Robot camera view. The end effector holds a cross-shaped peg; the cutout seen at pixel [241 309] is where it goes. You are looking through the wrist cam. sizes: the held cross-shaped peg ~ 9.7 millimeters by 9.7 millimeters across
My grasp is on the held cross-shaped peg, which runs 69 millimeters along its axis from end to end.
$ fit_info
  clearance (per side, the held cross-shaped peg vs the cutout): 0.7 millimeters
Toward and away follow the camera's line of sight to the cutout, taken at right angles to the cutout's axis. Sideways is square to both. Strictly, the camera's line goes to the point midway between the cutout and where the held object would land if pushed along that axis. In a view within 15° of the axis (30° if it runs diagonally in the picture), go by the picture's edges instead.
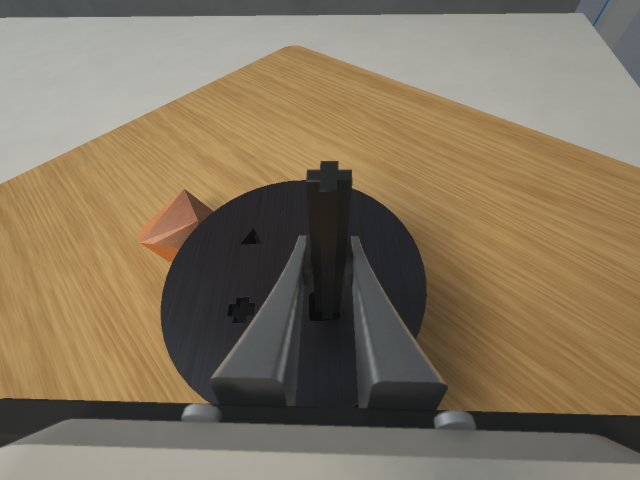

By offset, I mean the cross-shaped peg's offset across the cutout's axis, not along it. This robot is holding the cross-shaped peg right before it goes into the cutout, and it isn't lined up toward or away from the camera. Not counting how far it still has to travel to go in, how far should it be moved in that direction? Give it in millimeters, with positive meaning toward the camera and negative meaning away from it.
-17.5 mm

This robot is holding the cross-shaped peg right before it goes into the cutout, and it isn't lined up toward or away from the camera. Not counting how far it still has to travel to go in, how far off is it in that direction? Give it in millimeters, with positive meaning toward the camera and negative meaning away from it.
+17.5 mm

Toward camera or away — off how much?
17.5 mm toward the camera.

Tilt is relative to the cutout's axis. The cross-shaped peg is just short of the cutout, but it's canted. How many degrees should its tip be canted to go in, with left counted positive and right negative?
-3°

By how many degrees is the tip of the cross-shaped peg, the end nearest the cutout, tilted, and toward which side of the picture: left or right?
3° to the left

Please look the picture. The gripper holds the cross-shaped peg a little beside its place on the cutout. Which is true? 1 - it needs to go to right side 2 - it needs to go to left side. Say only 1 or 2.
2

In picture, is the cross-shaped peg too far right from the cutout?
Yes
